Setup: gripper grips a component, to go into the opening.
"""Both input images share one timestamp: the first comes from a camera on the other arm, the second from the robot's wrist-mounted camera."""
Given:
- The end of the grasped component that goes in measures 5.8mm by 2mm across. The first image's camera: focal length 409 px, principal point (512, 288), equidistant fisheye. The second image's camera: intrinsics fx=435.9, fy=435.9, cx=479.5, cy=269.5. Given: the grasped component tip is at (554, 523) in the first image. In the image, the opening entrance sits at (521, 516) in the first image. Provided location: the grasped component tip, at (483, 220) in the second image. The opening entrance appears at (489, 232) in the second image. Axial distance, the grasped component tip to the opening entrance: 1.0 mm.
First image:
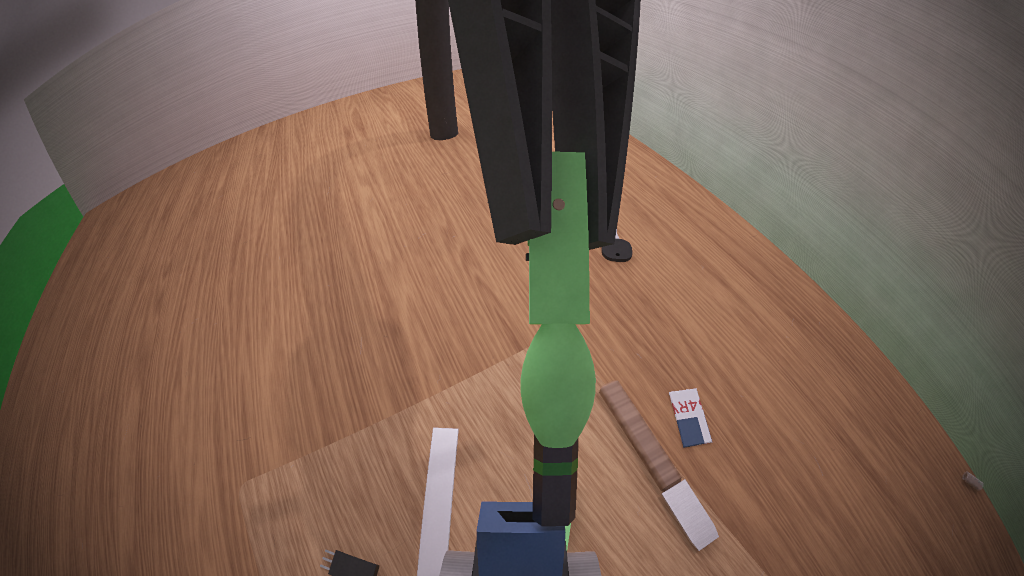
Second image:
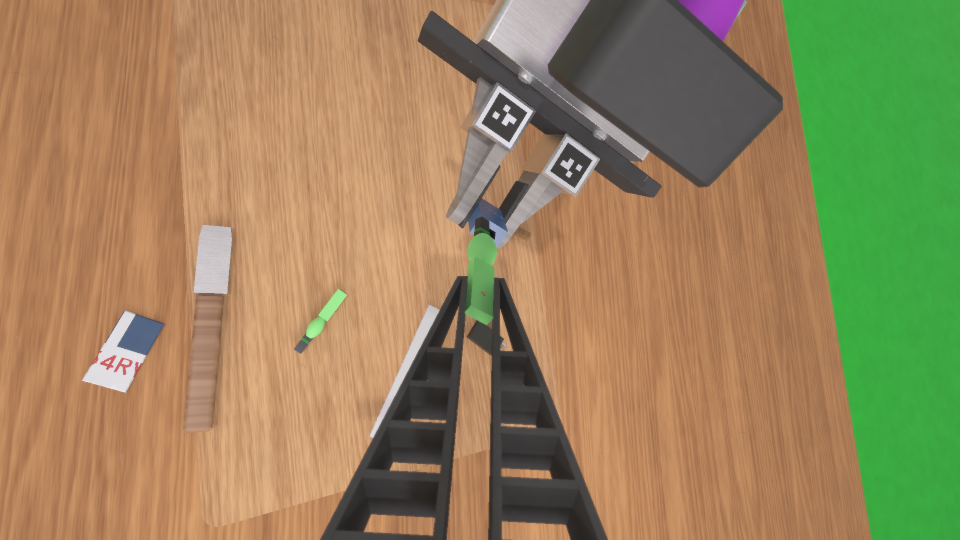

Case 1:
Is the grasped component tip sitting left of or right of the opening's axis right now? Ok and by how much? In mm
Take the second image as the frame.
0.9 mm left

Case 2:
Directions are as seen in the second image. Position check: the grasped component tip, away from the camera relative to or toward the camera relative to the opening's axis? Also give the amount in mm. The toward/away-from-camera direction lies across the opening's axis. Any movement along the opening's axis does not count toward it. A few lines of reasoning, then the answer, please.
The second image: tip at (483, 220), opening at (489, 232)
The first image: tip at (554, 523), opening at (521, 516)
Let g be the gap along the axis, d the offset away from the second image's camera, and s the offset to the right in the second image
s ≈ -0.9 mm
In the second image it looks -4.3 mm out along the axis: 0.4 g + 0.92 d + 0.01 s = -4.3
In the first image it looks -0.9 mm out along the axis: 0.8 g + 0.41 d - 0.43 s = -0.9
Solving: g = 1.0 mm, d = -5.1 mm
=> 5.1 mm toward

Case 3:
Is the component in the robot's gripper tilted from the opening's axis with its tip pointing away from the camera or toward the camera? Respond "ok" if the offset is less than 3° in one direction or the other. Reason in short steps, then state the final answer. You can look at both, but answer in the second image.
If it were straight, the component would be seen about 22° from end-on
It's seen about 30° from end-on
Its tail end leans 30 - 22 = 8° away from the camera, so its tip points toward the camera
=> Toward

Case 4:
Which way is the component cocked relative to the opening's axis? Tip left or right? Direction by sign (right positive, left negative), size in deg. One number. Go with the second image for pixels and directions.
8

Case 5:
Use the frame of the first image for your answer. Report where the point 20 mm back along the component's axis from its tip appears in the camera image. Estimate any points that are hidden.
(558, 376)

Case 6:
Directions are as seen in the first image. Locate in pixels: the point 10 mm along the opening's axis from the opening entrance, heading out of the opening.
(521, 455)

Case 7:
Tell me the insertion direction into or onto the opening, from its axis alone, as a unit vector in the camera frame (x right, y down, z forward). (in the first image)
[0.00, 1.00, 0.08]

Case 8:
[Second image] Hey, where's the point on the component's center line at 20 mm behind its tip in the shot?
(482, 253)

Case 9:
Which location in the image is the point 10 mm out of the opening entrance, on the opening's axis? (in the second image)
(491, 244)

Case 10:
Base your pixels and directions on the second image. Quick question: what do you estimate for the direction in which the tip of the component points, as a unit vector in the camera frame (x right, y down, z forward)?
[0.03, -0.60, 0.80]

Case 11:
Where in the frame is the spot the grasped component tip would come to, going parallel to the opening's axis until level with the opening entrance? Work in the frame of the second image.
(483, 219)

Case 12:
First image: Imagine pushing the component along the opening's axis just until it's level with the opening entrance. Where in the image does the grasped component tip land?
(554, 528)

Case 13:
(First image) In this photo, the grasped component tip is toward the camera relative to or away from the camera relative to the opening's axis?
Toward

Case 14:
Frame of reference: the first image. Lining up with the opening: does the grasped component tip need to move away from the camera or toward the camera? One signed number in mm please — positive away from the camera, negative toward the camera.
2.7
